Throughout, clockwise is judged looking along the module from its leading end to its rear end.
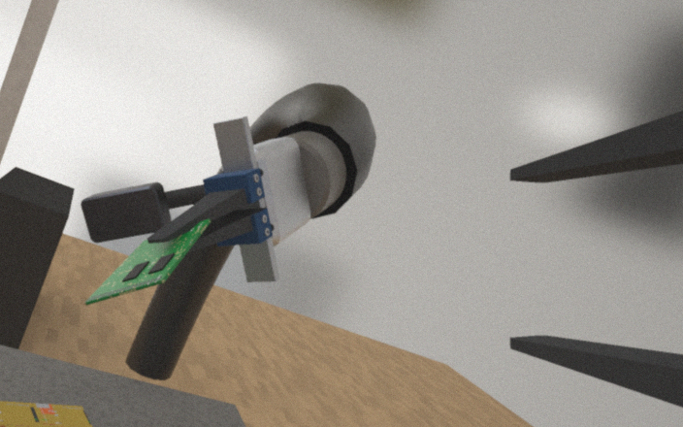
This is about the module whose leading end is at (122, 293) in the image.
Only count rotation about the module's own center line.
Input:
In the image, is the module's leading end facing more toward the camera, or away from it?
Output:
toward

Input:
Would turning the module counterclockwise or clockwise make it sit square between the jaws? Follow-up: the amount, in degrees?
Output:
10° clockwise

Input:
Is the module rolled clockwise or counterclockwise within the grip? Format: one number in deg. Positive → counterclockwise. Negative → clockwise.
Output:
10
